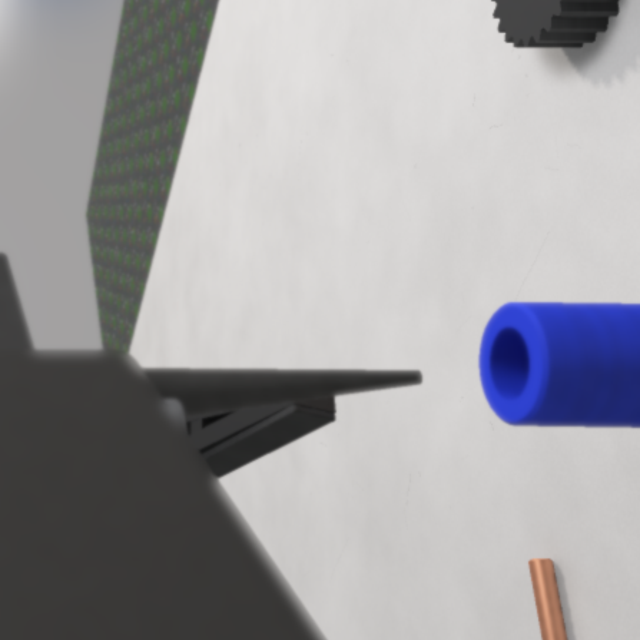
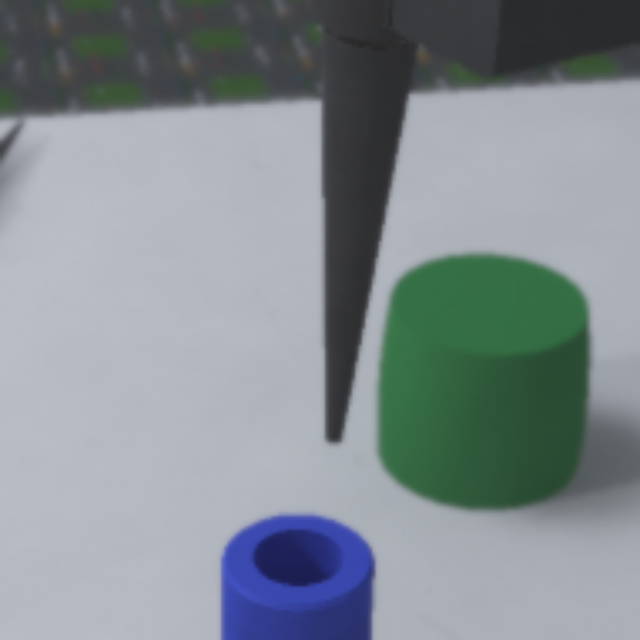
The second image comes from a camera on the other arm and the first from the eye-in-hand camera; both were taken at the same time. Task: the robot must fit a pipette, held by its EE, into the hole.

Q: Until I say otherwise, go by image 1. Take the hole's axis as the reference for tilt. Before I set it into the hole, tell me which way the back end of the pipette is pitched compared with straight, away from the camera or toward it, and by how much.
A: Away from the camera by 4°

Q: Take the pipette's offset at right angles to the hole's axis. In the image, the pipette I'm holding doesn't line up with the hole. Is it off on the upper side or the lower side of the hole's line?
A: lower

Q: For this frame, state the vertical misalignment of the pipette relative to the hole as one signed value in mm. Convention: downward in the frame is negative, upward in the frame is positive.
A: -1.5 mm

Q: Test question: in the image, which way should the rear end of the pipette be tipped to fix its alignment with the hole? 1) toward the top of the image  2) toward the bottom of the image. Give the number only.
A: 1

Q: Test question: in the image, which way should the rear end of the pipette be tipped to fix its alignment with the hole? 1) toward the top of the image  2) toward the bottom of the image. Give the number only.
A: 1

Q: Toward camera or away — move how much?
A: 3.0 mm away from the camera.
